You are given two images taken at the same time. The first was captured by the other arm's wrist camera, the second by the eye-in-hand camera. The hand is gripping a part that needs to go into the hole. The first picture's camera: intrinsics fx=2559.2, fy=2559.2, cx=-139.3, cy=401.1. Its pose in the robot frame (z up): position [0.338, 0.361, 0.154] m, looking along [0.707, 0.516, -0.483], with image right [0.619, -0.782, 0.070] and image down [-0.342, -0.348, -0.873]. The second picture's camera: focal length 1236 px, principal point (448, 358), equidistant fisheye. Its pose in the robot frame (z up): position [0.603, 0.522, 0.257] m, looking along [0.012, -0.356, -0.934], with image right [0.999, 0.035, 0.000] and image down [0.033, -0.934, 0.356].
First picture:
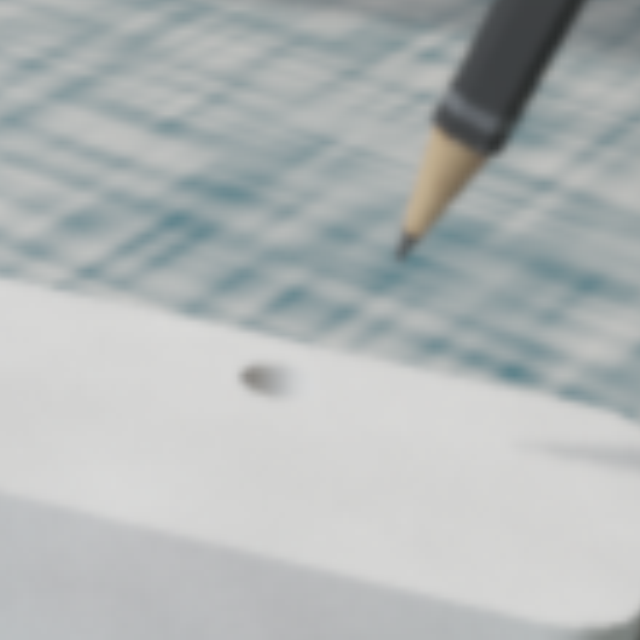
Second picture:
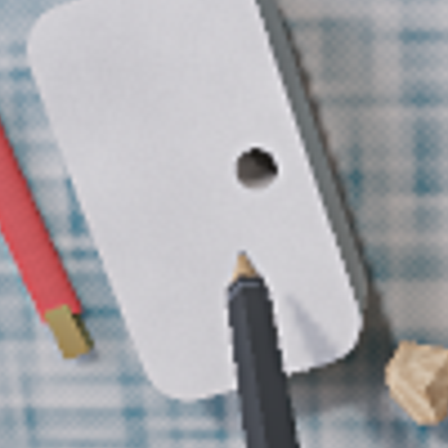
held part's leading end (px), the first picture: (397, 260)
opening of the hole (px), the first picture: (277, 381)
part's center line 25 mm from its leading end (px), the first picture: (513, 49)
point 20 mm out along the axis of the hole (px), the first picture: (305, 216)
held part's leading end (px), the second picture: (241, 251)
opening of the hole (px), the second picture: (256, 169)
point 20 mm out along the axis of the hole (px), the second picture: (239, 193)
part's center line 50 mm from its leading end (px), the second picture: (267, 413)
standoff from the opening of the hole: 18.8 mm
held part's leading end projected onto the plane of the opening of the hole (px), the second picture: (256, 225)
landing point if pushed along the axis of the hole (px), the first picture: (367, 416)
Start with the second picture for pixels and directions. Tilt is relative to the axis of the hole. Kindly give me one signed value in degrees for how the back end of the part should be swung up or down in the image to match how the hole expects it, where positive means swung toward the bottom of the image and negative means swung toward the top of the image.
-13°
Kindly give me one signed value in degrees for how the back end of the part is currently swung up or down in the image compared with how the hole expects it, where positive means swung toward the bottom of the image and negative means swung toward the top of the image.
+13°
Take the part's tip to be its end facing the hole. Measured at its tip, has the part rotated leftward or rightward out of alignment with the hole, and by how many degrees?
Leftward, 12°
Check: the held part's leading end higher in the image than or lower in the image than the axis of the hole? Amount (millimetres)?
lower, 11.3 mm
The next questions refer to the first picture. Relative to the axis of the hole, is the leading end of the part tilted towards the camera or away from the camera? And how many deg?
towards, 7°
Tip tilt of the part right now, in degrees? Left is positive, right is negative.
+17°
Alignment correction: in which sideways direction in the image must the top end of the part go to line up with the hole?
Left
